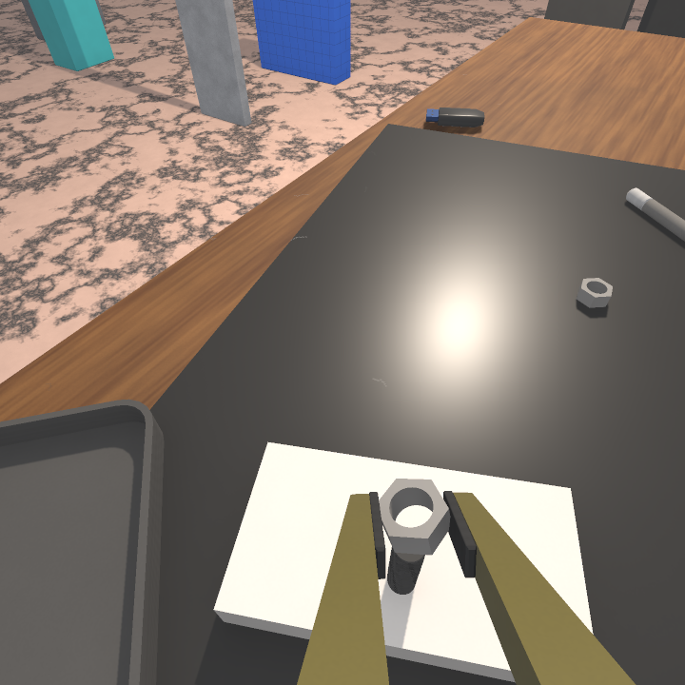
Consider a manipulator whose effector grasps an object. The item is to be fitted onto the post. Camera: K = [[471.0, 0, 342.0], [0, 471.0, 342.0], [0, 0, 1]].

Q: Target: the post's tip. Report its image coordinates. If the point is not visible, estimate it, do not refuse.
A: (409, 545)
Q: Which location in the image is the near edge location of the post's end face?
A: (405, 561)
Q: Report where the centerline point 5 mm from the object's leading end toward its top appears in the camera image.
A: (412, 511)
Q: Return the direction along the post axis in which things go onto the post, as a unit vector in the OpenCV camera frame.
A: [0.02, 0.67, 0.74]
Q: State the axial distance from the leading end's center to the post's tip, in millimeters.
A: 12.9
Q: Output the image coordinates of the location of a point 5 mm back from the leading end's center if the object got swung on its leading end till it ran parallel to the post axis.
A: (418, 514)
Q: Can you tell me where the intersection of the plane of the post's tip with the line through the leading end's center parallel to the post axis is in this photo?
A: (410, 546)
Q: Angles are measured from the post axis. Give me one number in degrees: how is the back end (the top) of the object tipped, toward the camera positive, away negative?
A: -4°
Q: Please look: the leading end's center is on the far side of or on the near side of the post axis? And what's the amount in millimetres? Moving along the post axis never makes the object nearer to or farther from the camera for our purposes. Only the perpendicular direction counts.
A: 0.2 mm to the near side
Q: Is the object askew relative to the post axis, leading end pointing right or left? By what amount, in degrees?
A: 15 degrees right
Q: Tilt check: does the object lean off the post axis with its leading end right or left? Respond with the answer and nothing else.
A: right
